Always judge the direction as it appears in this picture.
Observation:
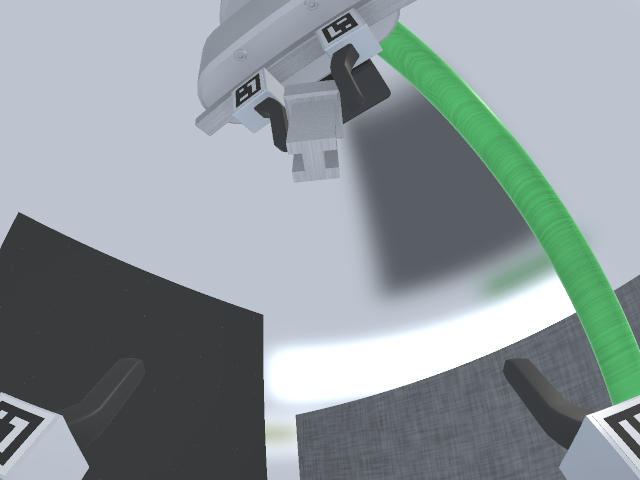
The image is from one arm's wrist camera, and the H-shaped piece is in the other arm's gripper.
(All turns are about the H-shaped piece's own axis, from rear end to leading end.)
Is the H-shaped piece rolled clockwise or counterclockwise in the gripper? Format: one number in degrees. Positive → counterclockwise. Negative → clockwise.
-28
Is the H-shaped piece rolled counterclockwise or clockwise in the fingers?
Clockwise
